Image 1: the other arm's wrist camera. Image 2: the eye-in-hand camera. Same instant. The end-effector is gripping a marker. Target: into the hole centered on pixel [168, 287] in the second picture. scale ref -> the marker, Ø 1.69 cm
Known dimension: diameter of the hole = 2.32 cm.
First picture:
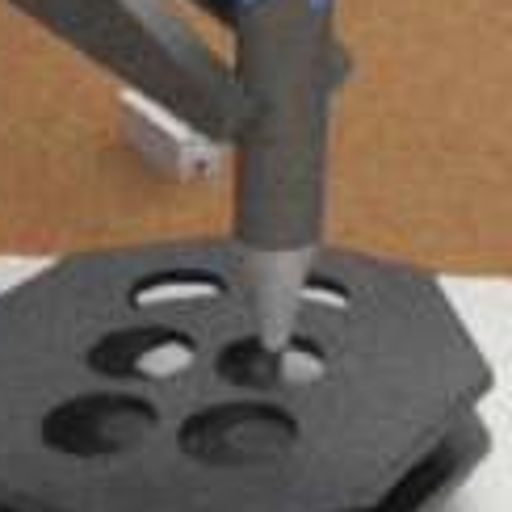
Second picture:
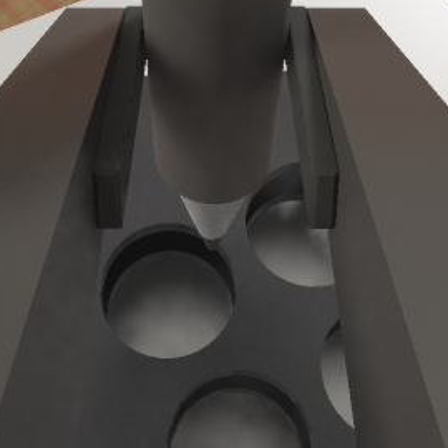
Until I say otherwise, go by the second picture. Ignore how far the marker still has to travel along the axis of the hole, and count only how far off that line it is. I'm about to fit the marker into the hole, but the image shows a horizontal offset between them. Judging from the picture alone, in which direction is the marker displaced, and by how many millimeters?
Right, 7.5 mm.
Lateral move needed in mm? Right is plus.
-7.5 mm
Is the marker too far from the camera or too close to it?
Too far from the camera, by 6.7 mm.
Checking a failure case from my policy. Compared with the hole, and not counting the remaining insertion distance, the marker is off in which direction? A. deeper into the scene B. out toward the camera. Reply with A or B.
A
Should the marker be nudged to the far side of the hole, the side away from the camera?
No
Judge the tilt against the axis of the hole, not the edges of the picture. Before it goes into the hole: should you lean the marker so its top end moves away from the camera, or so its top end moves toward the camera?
toward
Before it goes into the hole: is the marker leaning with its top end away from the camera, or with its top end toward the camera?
away
